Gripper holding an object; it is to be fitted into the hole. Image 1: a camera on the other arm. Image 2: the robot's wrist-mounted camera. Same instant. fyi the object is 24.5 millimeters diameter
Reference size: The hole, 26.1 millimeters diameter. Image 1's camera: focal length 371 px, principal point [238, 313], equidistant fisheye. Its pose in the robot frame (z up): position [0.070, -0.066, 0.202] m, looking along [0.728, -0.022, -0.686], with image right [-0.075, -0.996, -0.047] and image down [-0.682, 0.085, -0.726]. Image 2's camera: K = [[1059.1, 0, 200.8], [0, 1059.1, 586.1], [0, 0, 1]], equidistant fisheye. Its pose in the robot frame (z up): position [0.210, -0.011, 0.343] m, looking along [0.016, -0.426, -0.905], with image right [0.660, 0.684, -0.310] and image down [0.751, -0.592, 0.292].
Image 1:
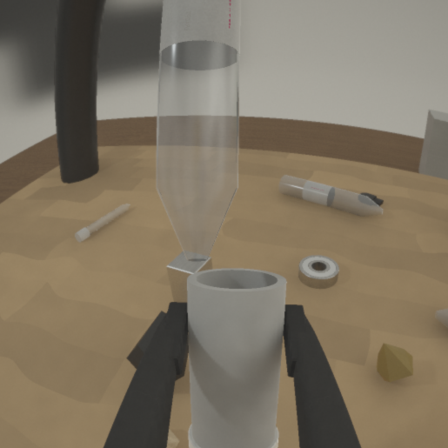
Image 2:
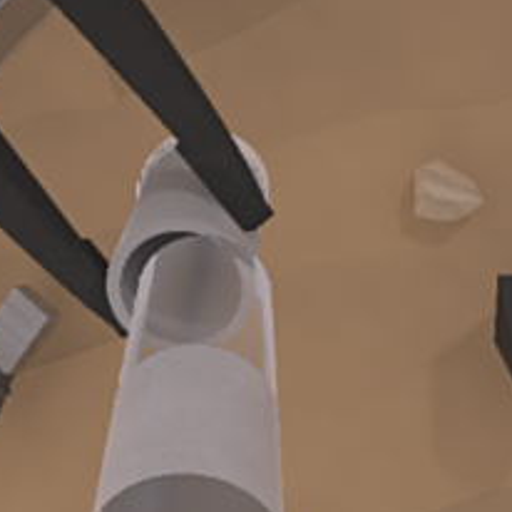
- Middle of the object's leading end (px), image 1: [197, 259]
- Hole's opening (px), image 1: [236, 278]
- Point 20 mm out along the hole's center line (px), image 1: [238, 215]
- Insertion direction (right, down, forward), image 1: [-0.02, 0.95, 0.32]
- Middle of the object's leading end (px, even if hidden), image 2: [208, 250]
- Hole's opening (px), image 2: [180, 288]
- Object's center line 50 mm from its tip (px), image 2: [199, 370]
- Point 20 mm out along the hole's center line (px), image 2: [171, 327]
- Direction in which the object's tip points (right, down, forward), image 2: [0.03, -0.65, 0.76]
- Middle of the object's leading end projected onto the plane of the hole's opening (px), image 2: [210, 239]
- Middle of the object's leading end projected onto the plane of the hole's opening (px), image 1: [197, 280]
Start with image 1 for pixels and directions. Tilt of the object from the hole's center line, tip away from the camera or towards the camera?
Towards
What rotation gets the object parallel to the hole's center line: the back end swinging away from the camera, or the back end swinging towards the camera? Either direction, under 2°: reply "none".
Towards
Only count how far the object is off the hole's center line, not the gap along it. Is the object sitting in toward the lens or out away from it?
in
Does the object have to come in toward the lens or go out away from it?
out
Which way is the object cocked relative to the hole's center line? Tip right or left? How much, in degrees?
Right, 0.5°
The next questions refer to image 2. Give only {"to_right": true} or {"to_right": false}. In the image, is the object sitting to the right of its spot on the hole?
{"to_right": true}
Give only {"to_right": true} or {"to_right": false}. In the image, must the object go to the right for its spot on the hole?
{"to_right": false}
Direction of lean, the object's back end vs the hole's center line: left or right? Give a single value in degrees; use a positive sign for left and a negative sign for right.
-2.6
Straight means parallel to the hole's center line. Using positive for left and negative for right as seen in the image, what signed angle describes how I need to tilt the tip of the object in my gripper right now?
-2.6°
